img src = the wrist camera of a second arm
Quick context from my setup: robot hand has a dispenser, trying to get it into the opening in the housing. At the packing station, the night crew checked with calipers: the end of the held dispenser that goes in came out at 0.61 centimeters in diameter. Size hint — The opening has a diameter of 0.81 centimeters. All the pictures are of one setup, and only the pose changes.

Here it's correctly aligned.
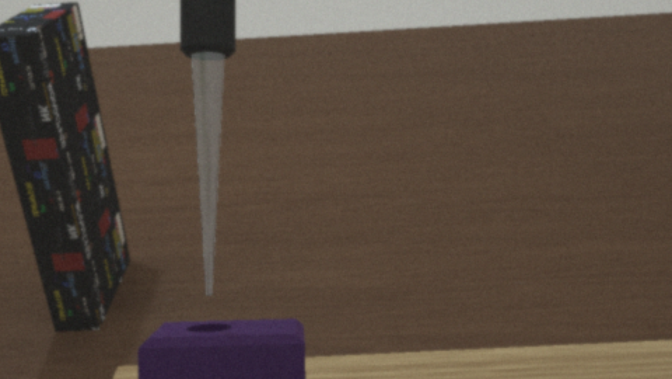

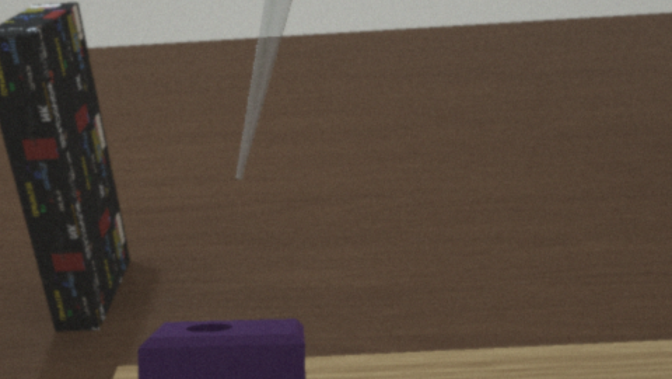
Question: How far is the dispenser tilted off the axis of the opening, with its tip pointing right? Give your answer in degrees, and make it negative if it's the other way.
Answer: -13
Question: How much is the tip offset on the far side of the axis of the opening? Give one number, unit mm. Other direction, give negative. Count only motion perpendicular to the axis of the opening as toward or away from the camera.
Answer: 6
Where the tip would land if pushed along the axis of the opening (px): (240, 320)
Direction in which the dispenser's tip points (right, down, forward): [-0.22, 0.98, 0.00]

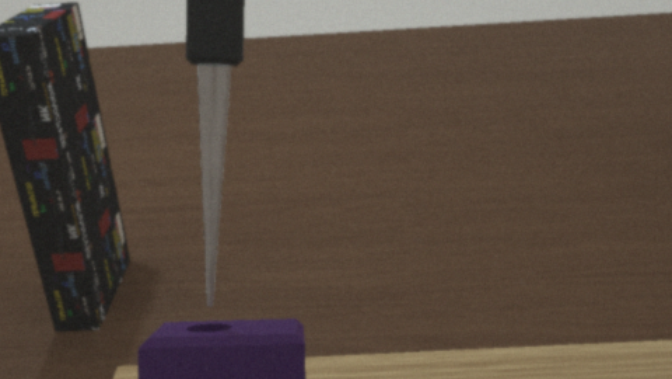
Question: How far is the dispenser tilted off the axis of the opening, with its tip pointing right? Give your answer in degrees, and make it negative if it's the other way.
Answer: -1
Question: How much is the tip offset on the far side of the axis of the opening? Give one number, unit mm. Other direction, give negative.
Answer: 2
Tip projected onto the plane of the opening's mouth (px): (210, 325)
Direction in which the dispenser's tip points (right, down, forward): [-0.02, 1.00, 0.03]

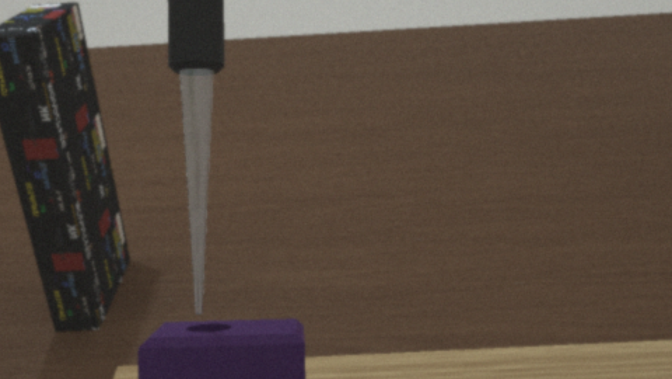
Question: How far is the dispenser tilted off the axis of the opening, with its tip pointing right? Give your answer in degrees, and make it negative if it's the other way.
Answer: 0
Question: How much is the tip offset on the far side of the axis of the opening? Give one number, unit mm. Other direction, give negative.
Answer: 0
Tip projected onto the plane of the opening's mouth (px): (198, 328)
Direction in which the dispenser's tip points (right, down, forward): [0.03, 0.99, -0.10]

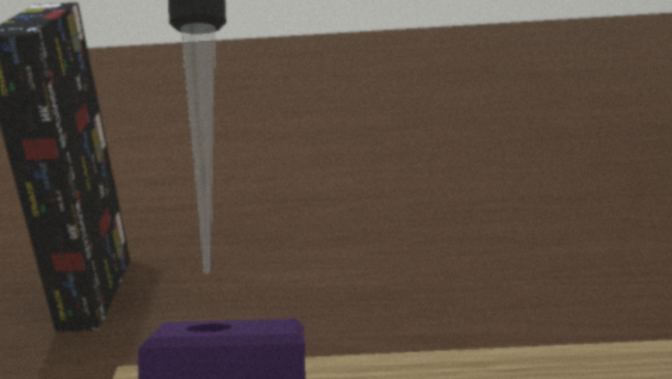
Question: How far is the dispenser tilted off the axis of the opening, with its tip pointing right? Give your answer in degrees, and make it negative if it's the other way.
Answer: 2
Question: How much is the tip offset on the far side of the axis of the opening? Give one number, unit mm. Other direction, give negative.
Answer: -5
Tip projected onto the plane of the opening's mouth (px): (207, 332)
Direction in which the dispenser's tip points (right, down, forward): [0.06, 0.99, -0.12]

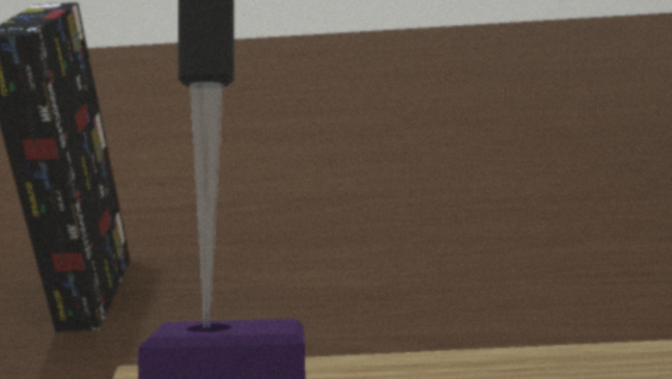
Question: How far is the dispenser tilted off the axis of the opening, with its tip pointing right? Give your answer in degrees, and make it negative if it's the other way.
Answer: 0
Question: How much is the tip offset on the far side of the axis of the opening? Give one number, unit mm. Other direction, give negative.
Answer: 0
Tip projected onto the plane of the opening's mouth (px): (206, 328)
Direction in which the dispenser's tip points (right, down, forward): [0.02, 1.00, -0.10]

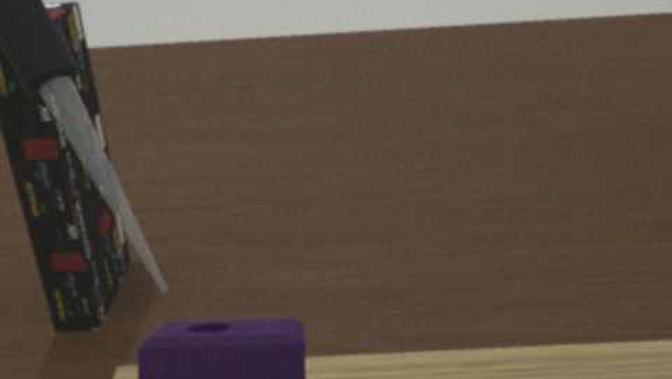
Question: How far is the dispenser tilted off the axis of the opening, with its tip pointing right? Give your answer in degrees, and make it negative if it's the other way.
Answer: 28
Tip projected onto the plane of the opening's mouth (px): (165, 329)
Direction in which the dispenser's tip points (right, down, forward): [0.50, 0.86, -0.13]

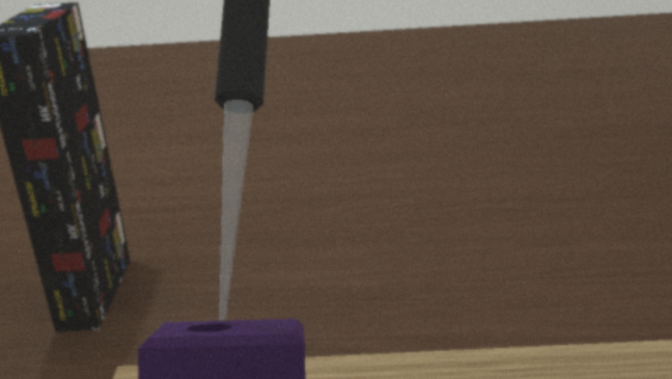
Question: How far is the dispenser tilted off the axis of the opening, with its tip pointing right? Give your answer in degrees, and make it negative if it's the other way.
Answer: -5
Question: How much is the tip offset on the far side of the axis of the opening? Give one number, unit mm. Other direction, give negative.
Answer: 5
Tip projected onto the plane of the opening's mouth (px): (222, 322)
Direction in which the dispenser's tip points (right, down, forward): [-0.03, 0.93, -0.36]
